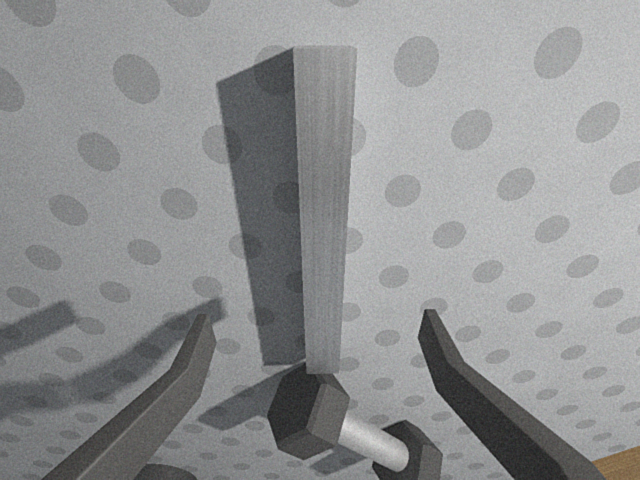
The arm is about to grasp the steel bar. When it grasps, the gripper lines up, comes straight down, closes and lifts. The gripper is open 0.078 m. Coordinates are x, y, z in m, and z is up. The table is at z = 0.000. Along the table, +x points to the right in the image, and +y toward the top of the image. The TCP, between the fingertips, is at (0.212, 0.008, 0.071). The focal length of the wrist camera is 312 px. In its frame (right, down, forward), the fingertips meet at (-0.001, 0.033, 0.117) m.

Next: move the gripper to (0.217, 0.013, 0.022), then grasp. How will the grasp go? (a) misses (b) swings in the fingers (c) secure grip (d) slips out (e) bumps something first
c
